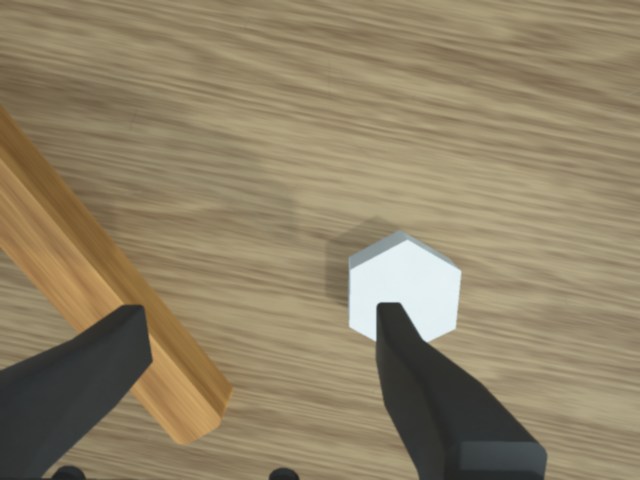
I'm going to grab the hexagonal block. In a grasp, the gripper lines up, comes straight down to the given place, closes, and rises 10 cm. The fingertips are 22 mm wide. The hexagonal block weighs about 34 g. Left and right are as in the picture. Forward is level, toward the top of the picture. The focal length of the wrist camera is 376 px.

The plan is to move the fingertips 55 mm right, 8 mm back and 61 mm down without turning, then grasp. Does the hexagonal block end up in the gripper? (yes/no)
yes

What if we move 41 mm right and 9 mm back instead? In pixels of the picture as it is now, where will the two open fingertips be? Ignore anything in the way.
[271, 361] and [499, 360]

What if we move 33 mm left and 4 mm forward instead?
[52, 321] and [275, 319]
